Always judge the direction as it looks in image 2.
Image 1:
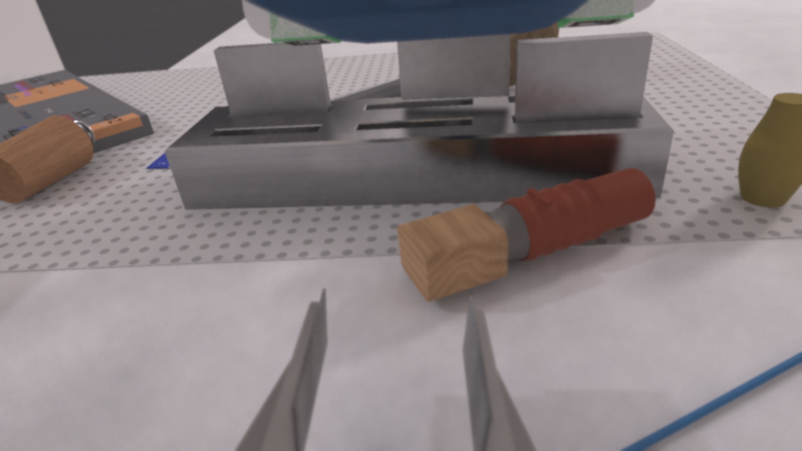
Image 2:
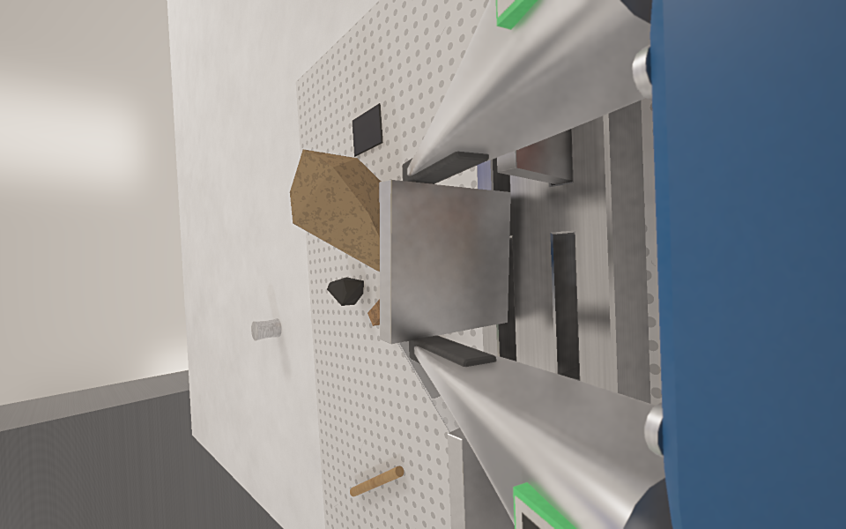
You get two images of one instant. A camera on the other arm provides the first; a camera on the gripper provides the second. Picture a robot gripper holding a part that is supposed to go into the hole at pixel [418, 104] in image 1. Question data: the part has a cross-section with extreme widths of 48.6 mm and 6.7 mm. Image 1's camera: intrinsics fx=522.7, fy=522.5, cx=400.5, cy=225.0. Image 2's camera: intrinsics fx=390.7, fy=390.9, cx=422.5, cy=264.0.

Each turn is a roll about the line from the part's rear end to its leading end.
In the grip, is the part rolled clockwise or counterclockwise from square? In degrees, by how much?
Clockwise, 5°
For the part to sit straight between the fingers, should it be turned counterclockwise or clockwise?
Counterclockwise
